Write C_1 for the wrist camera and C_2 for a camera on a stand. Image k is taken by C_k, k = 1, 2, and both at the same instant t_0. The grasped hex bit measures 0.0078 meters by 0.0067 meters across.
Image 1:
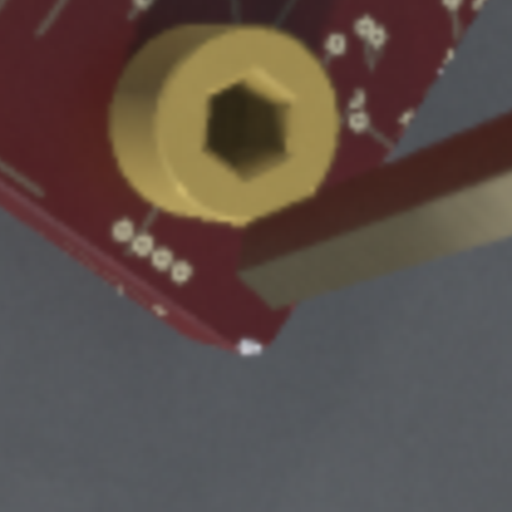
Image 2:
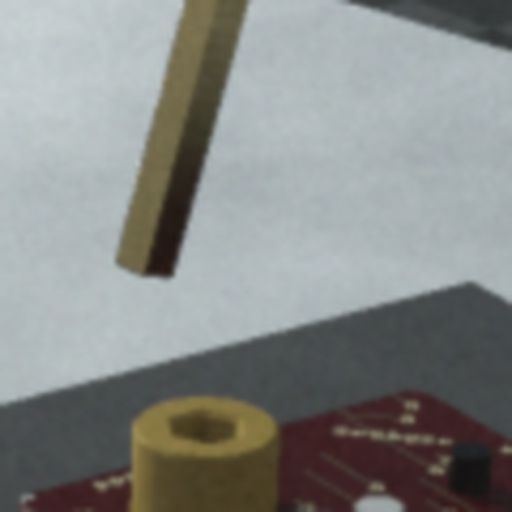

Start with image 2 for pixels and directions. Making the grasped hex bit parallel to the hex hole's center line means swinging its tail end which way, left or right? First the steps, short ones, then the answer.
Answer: Tip at (144, 266)
20 mm back along its center line: (189, 99)
If it were straight, that would be at (149, 96)
The difference has a component of 40.8 px right
At about 9.26 px/mm, that's 40.8 / 9.26 = 4.4 mm
Its tail end leans asin(4.4 / 20) = 13° that way, so its tip points left
=> Left
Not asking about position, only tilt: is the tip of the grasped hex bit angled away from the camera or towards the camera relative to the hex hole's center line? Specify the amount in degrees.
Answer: Towards, 2°
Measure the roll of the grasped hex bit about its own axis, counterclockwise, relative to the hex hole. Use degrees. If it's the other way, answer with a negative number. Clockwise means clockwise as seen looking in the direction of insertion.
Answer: -9
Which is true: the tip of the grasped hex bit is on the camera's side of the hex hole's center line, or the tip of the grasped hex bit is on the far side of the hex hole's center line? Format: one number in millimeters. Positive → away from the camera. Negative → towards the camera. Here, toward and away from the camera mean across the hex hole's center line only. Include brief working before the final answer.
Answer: Image 2: tip at (144, 266), hex hole at (206, 426)
Image 1: tip at (281, 258), hex hole at (250, 124)
Let g be the gap along the axis, d the offset away from image 2's camera, and s the offset to the right in image 2
s ≈ -7.4 mm
In image 2 it looks 17.3 mm out along the axis: 0.91 g + 0.42 d = 17.3
In image 1 it looks 3.2 mm out along the axis: 0.41 g - 0.83 d - 0.38 s = 3.2
Solving: g = 15.7 mm, d = 7.3 mm
=> 7.3
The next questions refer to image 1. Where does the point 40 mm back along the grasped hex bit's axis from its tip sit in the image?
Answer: (485, 183)
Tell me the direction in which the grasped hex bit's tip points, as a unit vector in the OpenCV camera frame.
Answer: [-0.40, 0.23, 0.89]
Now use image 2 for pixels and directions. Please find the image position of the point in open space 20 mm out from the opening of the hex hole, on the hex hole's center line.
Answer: (212, 258)
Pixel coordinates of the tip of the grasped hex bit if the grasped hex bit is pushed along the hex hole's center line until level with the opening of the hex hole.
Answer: (140, 396)
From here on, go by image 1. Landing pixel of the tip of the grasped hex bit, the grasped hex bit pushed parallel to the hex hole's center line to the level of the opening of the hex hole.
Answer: (199, 242)
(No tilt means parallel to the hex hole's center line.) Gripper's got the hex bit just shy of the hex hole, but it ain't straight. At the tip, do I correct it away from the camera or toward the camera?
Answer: Toward
